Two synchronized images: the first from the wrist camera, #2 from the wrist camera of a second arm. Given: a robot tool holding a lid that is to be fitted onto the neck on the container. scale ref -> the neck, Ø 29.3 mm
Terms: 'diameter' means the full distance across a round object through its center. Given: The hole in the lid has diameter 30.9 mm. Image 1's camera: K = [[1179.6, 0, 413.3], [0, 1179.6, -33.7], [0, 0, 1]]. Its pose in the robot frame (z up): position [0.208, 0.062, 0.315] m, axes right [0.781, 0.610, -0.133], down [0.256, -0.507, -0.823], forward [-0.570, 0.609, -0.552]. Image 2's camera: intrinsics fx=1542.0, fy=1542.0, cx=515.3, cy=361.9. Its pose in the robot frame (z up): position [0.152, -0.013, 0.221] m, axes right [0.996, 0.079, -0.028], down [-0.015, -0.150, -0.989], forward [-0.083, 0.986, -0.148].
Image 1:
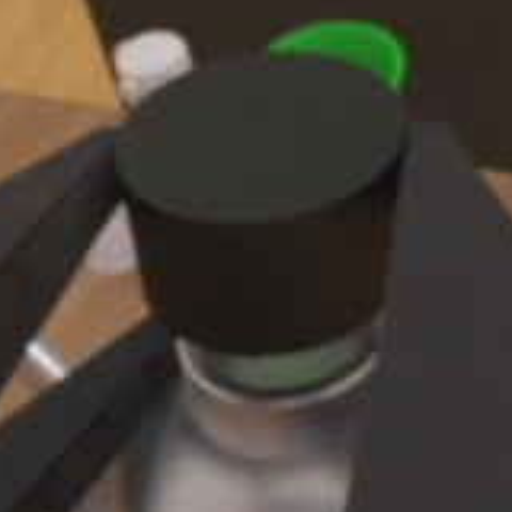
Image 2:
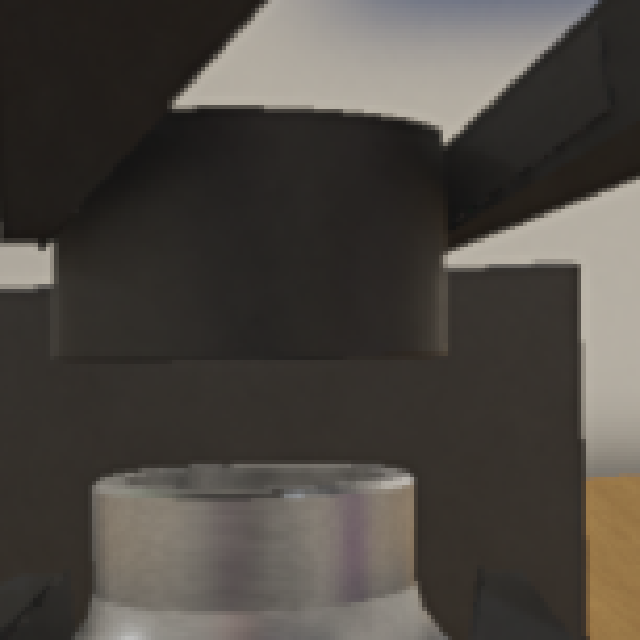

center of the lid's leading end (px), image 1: (278, 255)
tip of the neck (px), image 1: (286, 318)
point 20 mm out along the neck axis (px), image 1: (271, 201)
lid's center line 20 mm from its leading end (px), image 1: (262, 131)
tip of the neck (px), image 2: (255, 476)
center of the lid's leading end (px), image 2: (254, 357)
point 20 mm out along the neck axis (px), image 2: (253, 260)
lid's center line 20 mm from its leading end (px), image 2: (251, 141)
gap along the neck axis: 11.0 mm
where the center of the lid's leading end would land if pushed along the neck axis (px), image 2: (255, 476)
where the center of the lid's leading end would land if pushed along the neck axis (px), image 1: (286, 318)
